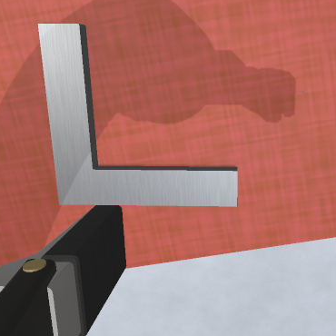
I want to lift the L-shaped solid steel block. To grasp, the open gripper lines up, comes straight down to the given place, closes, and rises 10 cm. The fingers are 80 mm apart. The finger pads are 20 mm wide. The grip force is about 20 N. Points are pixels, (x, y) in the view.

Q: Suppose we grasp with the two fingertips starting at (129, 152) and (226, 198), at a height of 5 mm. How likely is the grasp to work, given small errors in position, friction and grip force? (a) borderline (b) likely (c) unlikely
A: c
